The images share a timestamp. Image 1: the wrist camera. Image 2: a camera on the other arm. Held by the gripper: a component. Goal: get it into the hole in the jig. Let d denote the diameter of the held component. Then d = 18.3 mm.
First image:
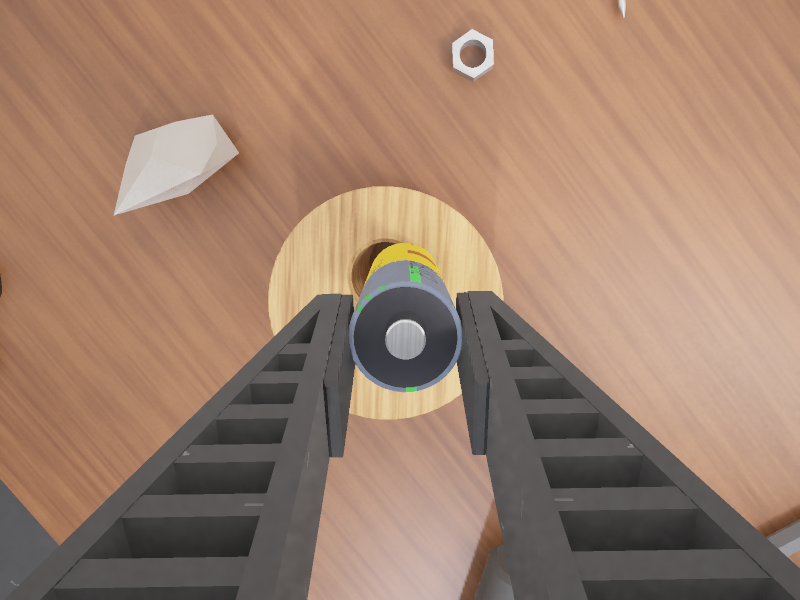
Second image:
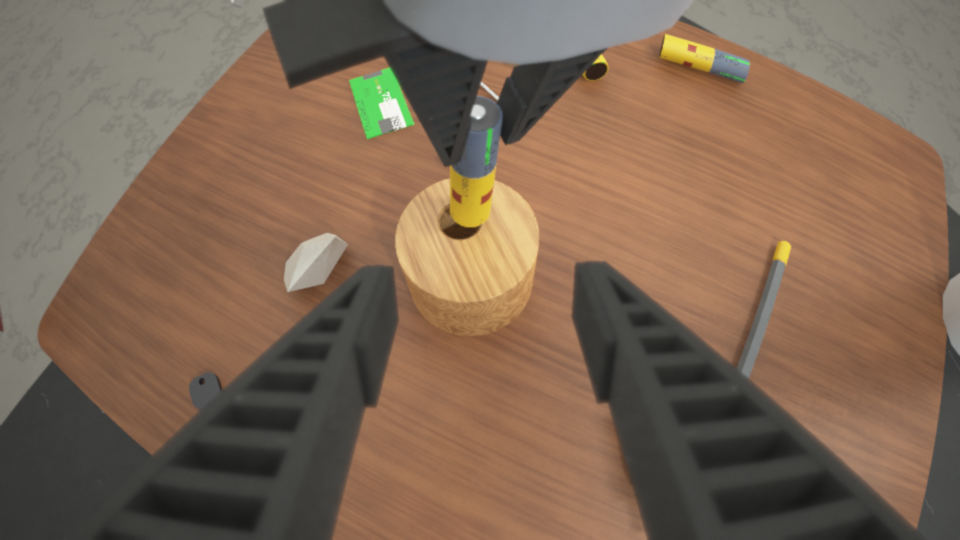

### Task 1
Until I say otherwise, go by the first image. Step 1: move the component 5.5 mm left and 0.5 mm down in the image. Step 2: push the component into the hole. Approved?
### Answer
No. Swing the component's tail end 4° left, pivoting on its tip. Then make that move, and push it straight in.
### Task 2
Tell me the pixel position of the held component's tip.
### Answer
[404, 277]
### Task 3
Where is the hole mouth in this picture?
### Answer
[385, 277]
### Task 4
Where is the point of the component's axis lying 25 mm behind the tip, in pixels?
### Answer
[404, 293]
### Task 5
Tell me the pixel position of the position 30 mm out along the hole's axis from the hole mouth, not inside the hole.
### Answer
[371, 293]
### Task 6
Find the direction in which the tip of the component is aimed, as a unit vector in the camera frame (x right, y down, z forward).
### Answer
[0.00, -0.19, 0.98]
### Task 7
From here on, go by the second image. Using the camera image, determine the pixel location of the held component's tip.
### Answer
[470, 210]
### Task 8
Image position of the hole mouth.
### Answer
[459, 220]
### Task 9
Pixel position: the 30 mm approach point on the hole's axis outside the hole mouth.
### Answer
[455, 183]
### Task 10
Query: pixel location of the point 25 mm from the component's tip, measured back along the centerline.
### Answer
[472, 178]
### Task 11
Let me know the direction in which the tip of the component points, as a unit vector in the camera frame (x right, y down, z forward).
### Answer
[-0.05, 0.43, 0.90]
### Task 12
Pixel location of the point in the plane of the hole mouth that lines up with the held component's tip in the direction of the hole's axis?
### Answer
[470, 214]
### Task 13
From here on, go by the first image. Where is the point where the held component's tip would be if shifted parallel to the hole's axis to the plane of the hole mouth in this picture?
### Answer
[405, 275]
